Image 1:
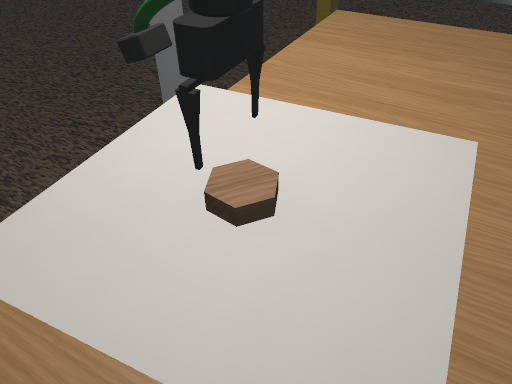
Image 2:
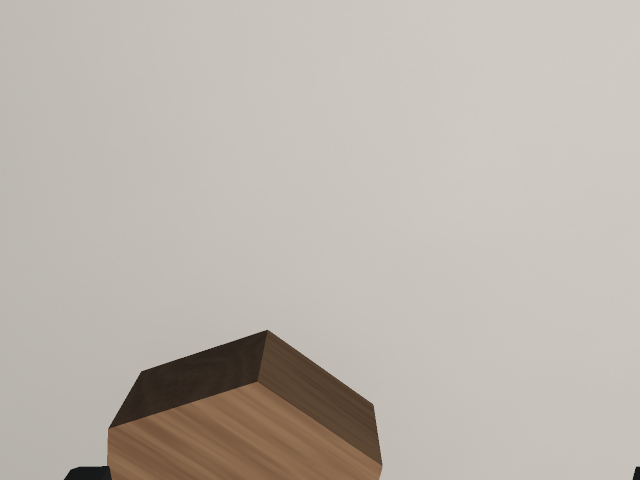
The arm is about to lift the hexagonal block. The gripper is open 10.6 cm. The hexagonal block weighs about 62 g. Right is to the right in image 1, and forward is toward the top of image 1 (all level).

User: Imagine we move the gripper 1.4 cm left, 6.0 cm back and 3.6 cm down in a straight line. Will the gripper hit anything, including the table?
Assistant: Yes.
